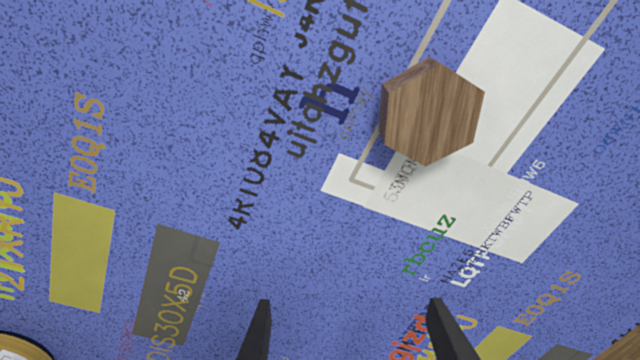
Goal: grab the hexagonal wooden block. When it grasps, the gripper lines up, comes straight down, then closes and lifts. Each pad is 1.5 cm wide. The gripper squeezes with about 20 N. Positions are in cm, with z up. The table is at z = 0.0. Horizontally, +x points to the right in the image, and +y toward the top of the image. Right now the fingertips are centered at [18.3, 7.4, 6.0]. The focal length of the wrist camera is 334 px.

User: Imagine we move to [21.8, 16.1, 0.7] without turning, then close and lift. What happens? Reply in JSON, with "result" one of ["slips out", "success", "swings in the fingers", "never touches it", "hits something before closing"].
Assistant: {"result": "slips out"}

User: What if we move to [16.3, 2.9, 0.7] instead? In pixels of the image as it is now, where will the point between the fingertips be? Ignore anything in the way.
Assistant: [305, 287]

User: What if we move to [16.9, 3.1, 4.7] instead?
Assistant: [314, 346]
